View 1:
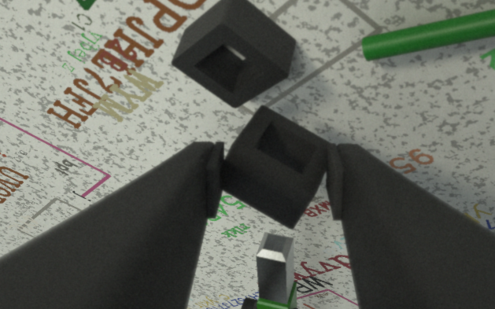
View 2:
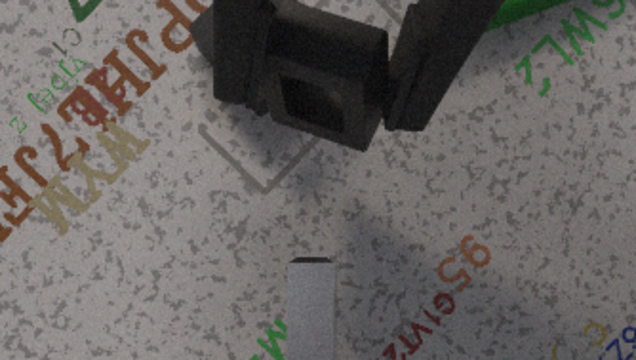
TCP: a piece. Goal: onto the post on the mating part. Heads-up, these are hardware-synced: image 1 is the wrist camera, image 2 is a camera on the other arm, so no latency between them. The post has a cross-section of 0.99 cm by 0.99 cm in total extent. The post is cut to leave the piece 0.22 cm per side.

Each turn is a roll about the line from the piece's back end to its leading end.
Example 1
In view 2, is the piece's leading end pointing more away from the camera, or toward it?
Toward

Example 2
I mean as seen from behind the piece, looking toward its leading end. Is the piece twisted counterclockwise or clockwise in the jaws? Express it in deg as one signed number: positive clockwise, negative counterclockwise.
19

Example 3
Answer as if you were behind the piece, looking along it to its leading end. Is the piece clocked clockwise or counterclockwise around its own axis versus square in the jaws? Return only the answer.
Clockwise

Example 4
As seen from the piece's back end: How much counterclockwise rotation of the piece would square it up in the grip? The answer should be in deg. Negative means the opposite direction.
19
